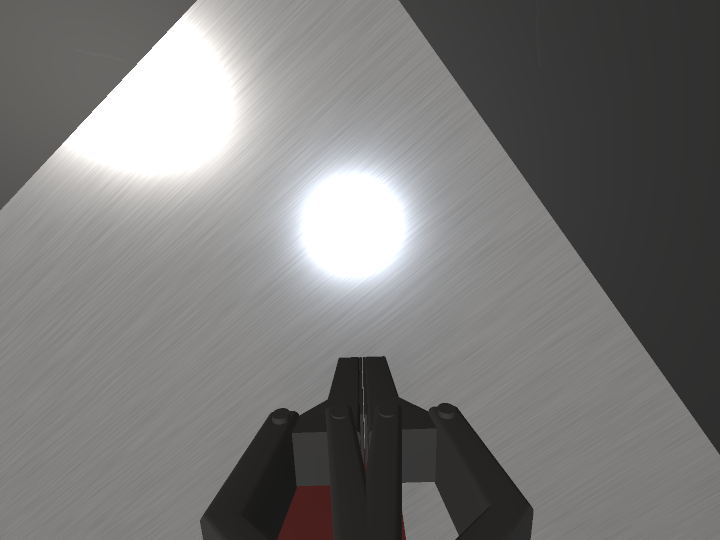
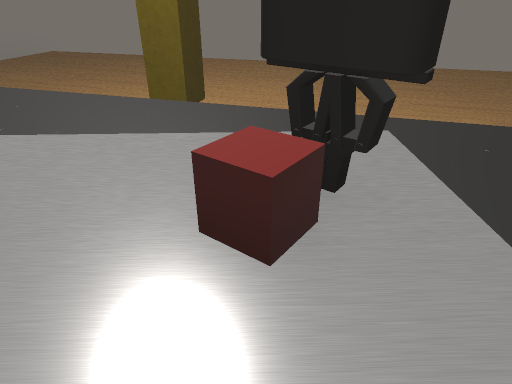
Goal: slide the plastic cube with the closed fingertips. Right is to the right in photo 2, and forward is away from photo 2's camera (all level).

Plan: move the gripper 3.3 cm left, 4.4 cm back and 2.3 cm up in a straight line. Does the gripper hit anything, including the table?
Yes
